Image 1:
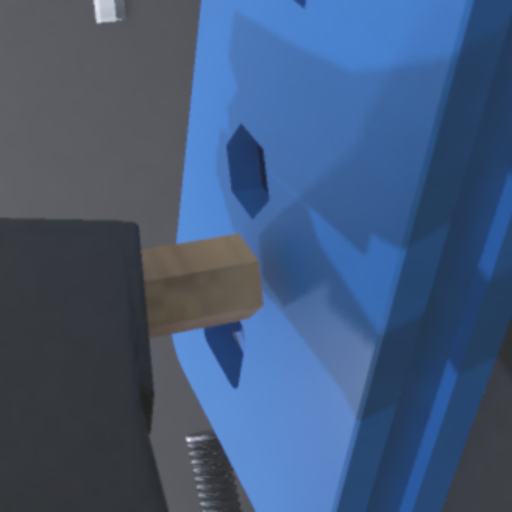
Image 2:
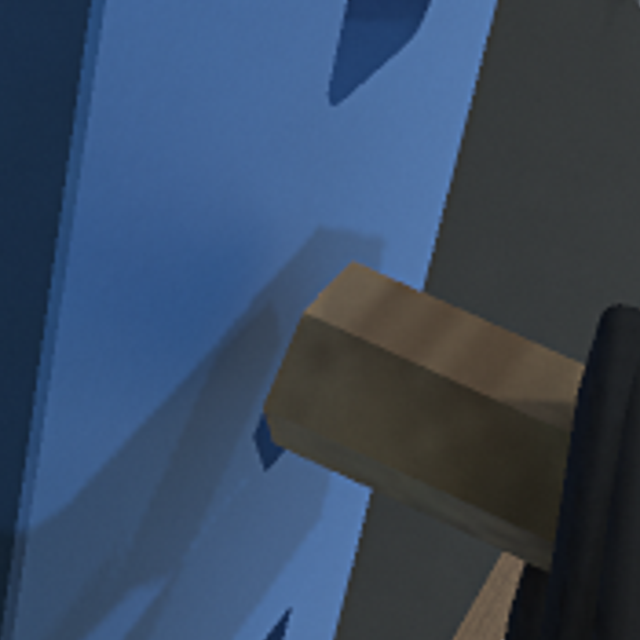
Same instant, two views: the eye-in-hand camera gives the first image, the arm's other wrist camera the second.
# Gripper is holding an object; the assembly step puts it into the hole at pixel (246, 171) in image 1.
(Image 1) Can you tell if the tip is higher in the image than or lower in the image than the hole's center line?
lower
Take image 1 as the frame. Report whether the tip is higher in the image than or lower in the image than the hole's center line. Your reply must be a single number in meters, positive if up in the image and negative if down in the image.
-0.013
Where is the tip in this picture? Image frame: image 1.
(243, 276)
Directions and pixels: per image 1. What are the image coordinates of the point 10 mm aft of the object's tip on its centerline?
(173, 289)
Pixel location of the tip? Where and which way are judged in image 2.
(313, 352)
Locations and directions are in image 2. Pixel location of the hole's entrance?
(306, 377)
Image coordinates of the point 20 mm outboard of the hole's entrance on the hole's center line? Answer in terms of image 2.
(587, 506)
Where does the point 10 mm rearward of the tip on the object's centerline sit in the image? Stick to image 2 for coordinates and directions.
(468, 423)
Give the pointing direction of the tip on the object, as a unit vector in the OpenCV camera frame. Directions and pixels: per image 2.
[-0.91, -0.39, 0.13]
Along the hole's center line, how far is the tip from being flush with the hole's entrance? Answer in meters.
0.003 m
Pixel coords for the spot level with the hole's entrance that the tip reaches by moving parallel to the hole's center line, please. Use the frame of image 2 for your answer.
(260, 328)
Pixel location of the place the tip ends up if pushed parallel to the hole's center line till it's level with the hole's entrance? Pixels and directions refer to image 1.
(267, 271)
